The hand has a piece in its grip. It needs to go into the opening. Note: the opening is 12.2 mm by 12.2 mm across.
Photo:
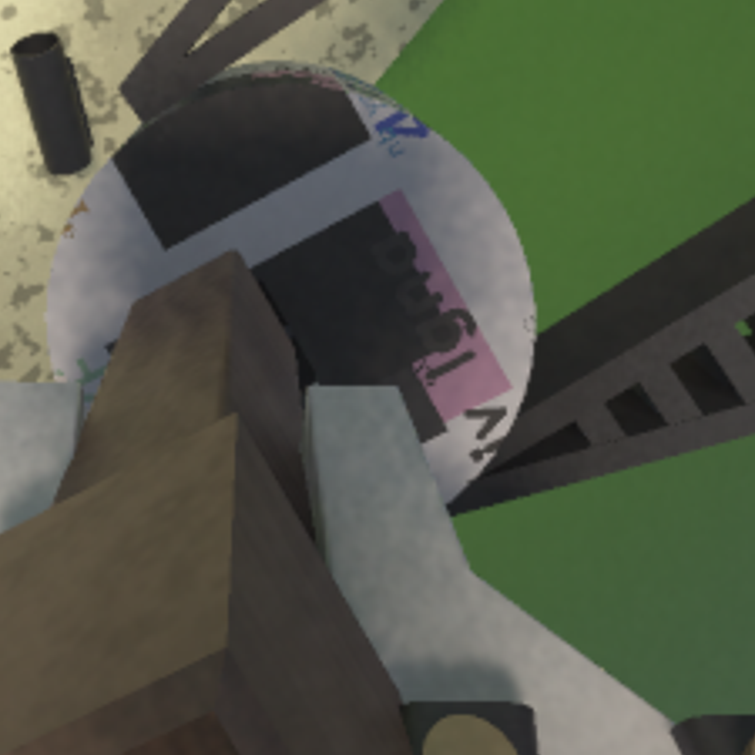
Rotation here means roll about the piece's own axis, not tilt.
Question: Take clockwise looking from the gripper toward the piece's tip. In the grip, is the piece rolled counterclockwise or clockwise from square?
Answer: Counterclockwise

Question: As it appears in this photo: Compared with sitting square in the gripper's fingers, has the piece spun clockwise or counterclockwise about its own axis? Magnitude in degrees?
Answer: Counterclockwise, 30.1°

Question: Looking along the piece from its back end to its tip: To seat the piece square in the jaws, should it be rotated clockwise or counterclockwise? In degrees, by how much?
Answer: Clockwise, 30.1°

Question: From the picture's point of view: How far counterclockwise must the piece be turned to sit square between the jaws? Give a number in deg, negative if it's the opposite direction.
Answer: -30.1
